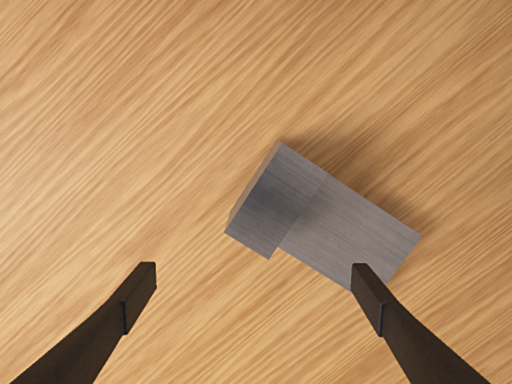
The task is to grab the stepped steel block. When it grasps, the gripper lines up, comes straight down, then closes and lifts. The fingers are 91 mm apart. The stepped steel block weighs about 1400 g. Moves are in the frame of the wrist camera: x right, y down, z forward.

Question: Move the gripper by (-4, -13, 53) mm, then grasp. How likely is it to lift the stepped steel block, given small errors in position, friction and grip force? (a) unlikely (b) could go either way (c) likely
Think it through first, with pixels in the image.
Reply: Open fingertips: (174, 233) and (320, 235)
Their height above the table: 29 mm
Way in: clear.
The fingers overlap it by 24 mm from their tips.
They meet a corner or a slope.
That's too steep for friction to hold.
Answer: a

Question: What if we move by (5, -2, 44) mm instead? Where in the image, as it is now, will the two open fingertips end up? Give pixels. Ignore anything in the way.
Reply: (186, 254) and (339, 255)

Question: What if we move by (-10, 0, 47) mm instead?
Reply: (163, 256) and (313, 257)
